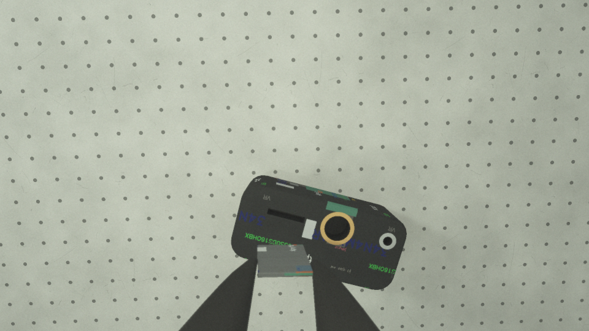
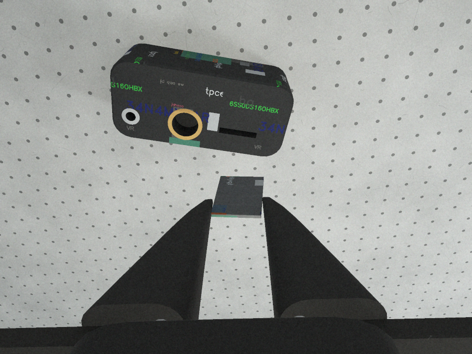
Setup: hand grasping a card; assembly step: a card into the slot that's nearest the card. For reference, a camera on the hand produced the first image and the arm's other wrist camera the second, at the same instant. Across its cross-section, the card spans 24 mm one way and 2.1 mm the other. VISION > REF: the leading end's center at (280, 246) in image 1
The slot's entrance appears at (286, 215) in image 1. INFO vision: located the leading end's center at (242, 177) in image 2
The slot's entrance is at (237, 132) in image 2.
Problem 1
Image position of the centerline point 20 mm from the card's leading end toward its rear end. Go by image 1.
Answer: (283, 263)
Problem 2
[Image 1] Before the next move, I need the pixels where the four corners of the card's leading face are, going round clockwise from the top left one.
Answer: (257, 244), (302, 244), (302, 248), (257, 248)
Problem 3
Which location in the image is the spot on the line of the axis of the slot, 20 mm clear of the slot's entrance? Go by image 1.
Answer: (285, 224)
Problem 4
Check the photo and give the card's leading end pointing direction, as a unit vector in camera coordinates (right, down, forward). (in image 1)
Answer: [-0.12, -0.16, 0.98]
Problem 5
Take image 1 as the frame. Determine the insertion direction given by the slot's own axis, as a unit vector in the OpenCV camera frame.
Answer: [-0.02, -0.13, 0.99]
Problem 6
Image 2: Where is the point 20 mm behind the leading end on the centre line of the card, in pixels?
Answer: (238, 200)
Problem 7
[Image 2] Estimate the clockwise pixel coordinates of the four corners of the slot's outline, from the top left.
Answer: (219, 127), (256, 133), (255, 138), (218, 132)
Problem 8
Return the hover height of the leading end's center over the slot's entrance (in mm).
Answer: 55.0
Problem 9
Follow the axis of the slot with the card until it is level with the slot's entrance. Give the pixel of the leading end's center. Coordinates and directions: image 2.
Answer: (241, 131)
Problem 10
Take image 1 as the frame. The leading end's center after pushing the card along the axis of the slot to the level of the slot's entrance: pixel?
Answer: (282, 217)
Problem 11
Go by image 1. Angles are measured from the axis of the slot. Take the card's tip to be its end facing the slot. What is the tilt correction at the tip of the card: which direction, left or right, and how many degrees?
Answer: Right, 6°
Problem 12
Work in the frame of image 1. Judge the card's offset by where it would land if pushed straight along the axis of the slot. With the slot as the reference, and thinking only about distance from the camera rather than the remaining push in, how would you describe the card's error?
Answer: Further from the camera than the target
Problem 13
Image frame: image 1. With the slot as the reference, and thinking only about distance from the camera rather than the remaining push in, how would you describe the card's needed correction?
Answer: Closer to the camera
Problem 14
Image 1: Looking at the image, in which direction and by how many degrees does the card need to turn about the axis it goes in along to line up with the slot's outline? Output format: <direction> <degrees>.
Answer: clockwise 13
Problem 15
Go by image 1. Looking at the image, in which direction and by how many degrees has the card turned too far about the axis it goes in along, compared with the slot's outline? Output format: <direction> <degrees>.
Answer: counterclockwise 13
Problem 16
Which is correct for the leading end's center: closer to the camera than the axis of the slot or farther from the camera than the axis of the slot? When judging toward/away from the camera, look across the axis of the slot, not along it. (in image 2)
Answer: closer
